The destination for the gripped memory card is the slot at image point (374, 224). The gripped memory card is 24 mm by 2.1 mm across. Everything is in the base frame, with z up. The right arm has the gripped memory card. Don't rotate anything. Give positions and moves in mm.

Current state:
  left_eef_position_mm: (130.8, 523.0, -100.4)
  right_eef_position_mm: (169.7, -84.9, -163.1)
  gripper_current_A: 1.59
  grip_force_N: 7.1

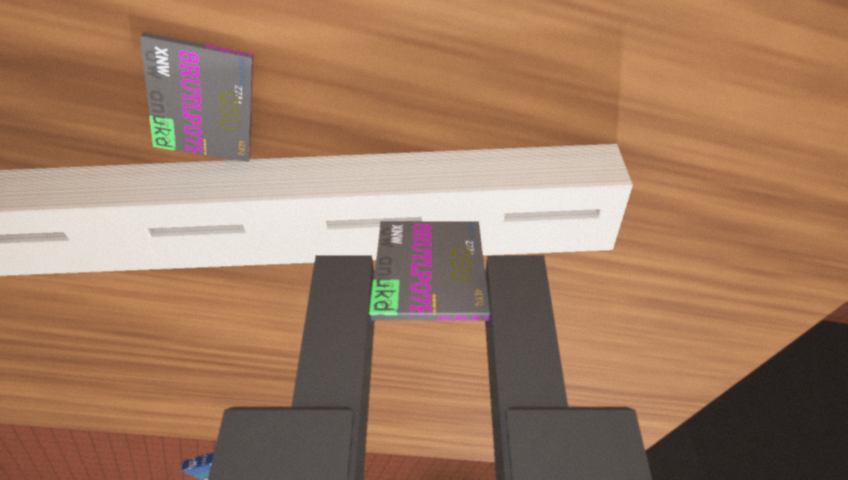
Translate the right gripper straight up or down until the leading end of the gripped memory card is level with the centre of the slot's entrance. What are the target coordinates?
(169.7, -84.9, -172.0)
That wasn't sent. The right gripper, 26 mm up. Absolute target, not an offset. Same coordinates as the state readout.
(169.7, -84.9, -137.1)
